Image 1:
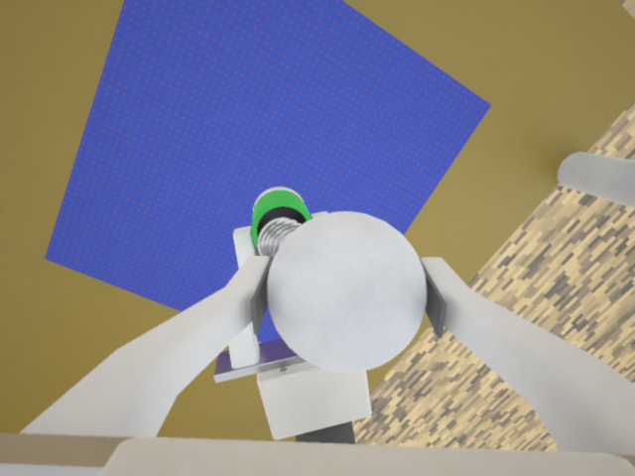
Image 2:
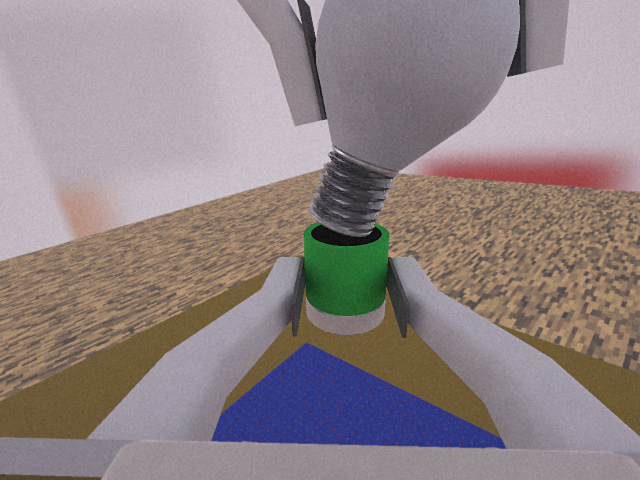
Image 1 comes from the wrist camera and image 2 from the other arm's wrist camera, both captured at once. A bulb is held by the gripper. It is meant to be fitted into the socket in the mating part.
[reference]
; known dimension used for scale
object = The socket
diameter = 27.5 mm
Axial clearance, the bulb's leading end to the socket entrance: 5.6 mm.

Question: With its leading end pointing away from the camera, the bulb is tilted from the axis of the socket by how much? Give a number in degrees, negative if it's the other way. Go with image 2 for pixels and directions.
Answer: 2
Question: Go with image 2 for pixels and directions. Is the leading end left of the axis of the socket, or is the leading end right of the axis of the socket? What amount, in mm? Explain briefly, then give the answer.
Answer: Leading end at (339, 220), socket at (346, 232)
Gap along the axis ≈ 5.6 mm
Pushed straight in, it lands at (339, 234)
Its miss has a component of 6.5 px left
Scale that way ≈ 2.6 px/mm
Offset = 6.5 / 2.6 = 2.5 mm
So: 2.5 mm left
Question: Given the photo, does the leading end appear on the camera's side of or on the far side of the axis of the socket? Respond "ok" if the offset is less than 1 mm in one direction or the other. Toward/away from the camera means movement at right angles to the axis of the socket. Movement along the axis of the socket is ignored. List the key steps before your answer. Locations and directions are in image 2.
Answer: Image 2: leading end at (339, 220), socket at (346, 232)
Image 1: leading end at (279, 240), socket at (283, 231)
Let g be the gap along the axis, d the offset away from image 2's camera, and s the offset to the right in image 2
s ≈ -2.5 mm
In image 2 it looks 4.3 mm out along the axis: 0.94 g + 0.35 d = 4.3
In image 1 it looks 4.3 mm out along the axis: 0.33 g - 0.94 d + 0.01 s = 4.3
Solving: g = 5.6 mm, d = -2.6 mm
So: Camera's side
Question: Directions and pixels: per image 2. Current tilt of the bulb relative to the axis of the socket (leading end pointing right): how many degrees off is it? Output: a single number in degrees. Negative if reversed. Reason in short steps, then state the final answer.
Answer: Leading end at (339, 220)
50 mm back along its center line: (396, 82)
If it were straight, that would be at (340, 72)
The difference has a component of 56.6 px right
At about 3.18 px/mm, that's 56.6 / 3.18 = 17.8 mm
Its tail end leans asin(17.8 / 50) = 21° that way, so its leading end points left
So: -21
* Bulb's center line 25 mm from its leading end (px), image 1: (302, 257)
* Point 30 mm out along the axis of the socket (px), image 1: (287, 253)
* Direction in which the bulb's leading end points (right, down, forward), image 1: [-0.50, -0.30, 0.81]
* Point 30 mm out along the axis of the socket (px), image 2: (346, 153)
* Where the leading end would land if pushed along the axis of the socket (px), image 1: (279, 236)
